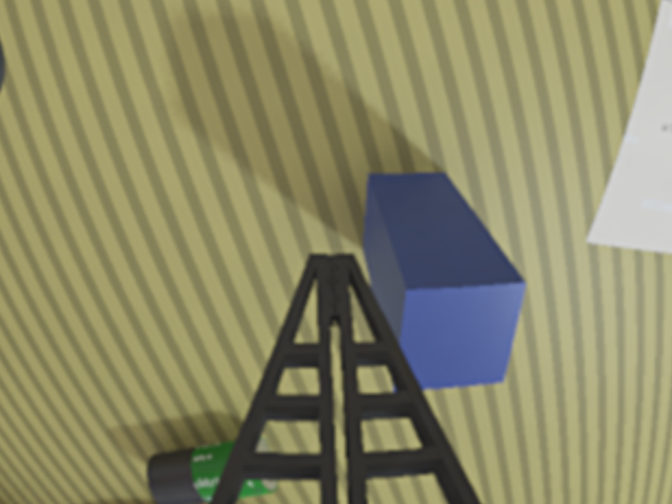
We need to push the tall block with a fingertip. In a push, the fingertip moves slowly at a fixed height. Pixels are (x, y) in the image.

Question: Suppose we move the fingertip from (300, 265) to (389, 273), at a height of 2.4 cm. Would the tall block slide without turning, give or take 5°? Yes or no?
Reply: No

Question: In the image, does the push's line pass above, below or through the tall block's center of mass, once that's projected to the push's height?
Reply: Below it

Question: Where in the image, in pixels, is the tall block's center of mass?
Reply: (426, 263)

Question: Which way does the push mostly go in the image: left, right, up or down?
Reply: right
